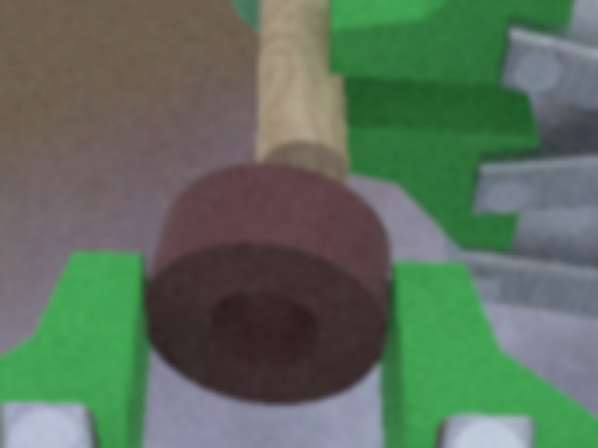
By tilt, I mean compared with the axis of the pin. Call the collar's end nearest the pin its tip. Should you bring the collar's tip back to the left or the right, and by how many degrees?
The left, 6°

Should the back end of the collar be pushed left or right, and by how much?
Right, 6°

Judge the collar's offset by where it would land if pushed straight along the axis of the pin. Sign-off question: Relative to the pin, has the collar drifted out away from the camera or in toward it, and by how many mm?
In toward the camera, 2.7 mm

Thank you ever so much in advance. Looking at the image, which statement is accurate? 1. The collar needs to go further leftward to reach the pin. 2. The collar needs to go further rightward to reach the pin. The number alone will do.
2

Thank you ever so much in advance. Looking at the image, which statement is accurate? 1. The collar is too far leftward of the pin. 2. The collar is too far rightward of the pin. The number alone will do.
1

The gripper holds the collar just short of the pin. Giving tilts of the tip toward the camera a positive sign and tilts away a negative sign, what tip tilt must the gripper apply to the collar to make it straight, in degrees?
+3°

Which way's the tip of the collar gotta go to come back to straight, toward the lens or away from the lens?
Toward

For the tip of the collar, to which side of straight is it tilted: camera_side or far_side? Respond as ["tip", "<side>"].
["tip", "far_side"]
